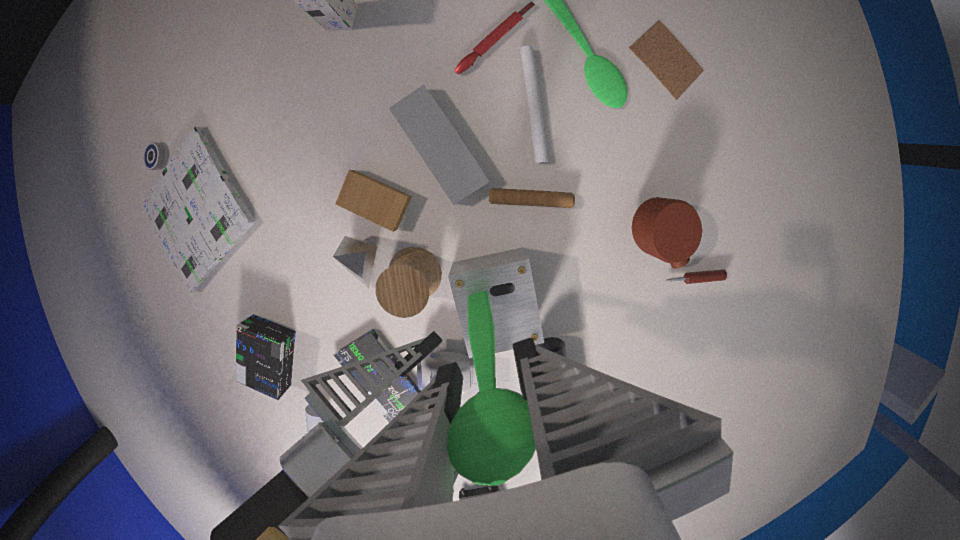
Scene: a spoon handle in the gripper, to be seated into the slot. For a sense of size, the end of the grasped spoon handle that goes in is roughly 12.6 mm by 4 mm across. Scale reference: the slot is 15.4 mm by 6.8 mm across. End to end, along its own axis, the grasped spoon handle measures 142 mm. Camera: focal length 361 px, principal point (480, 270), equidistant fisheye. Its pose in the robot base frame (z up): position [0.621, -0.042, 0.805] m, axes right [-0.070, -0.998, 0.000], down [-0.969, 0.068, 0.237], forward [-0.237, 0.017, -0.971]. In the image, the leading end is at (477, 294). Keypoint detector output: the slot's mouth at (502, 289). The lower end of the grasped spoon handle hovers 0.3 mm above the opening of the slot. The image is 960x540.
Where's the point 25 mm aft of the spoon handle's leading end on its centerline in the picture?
(479, 309)
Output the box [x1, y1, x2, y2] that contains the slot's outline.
[489, 282, 515, 296]
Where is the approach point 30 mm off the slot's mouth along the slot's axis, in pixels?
(505, 306)
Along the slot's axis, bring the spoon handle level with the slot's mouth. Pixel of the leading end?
(477, 294)
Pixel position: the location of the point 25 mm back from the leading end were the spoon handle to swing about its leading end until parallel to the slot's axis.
(477, 308)
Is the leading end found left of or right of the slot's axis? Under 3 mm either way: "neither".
left
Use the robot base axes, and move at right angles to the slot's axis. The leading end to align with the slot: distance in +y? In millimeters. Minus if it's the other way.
-14.9
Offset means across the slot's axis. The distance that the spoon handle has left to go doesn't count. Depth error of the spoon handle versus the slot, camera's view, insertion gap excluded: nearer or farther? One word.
farther
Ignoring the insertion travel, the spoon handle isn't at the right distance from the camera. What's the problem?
It's too far from the camera.
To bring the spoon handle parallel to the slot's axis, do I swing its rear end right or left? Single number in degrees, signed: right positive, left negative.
-2.2
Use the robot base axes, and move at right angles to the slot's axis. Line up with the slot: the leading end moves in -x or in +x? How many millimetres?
1.8 mm +x
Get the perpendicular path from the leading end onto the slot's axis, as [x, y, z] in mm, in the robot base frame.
[1.8, -14.9, 0.0]
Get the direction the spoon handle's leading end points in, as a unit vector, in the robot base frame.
[0.03, 0.04, -1.00]
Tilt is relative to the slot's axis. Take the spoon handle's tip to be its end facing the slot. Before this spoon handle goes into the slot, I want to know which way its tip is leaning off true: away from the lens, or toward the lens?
Toward the lens
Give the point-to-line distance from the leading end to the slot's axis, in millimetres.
15.0
